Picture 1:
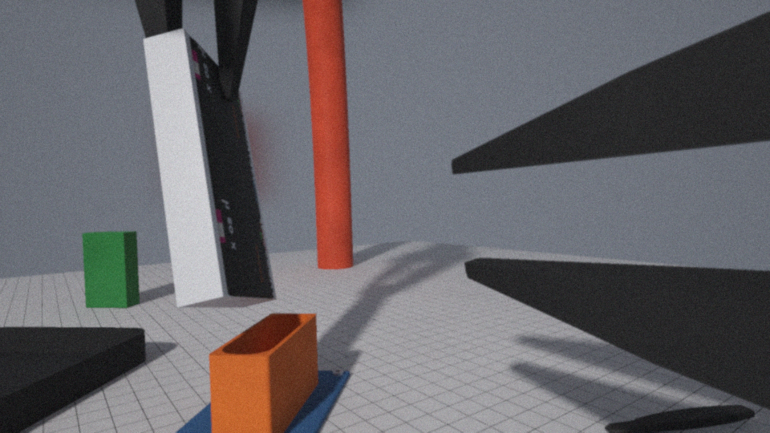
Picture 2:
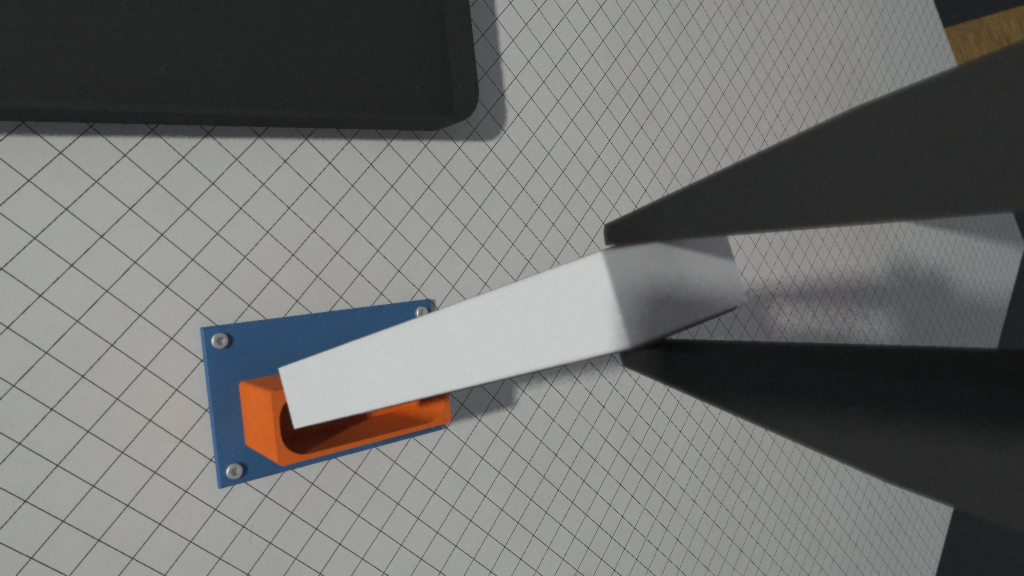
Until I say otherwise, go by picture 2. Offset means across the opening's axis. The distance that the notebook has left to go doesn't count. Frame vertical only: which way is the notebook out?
Toward the top

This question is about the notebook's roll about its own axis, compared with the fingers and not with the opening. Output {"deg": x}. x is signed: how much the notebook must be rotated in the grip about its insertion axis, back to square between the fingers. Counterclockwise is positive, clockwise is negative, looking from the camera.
{"deg": 3}

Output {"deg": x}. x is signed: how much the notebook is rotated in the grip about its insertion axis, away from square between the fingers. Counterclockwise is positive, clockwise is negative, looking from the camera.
{"deg": -3}

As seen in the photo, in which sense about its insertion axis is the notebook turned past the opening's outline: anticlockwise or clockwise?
anticlockwise

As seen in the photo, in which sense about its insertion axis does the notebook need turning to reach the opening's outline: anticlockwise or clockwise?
clockwise

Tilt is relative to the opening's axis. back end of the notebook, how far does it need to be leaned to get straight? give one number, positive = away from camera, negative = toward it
-7°

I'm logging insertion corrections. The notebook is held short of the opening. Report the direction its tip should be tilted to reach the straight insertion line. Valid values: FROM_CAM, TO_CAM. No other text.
FROM_CAM

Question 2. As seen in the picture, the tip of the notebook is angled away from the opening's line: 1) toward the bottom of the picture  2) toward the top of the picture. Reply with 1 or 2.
1

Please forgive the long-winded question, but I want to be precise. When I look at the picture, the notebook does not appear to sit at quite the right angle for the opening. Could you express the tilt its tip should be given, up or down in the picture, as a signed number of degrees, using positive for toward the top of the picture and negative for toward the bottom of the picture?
+17°

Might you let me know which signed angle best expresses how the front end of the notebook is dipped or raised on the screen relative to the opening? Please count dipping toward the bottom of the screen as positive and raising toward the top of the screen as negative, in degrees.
+17°

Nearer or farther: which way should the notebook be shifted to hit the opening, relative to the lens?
Farther

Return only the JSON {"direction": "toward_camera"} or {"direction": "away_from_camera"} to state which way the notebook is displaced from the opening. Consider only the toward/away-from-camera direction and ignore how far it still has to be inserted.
{"direction": "toward_camera"}
